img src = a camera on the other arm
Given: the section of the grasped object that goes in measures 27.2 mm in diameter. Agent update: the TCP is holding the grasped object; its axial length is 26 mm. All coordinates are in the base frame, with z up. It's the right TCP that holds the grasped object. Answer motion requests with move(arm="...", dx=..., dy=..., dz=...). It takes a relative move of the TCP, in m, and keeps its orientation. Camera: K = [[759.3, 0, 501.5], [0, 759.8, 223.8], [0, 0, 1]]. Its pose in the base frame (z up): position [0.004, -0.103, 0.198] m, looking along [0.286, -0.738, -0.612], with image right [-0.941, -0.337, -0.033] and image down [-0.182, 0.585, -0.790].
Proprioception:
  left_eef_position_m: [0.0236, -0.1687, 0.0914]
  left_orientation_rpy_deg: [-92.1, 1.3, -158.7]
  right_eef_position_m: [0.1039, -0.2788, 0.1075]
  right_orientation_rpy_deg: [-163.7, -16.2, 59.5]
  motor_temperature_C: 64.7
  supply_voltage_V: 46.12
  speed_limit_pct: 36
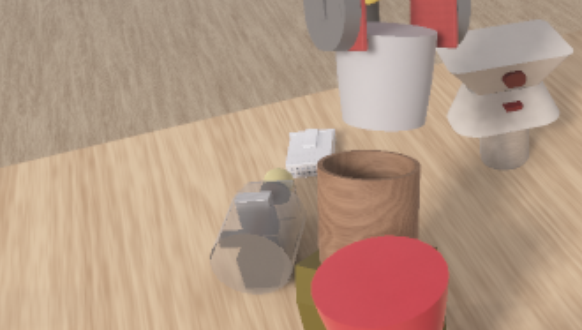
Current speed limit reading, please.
36%

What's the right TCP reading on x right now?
0.1039
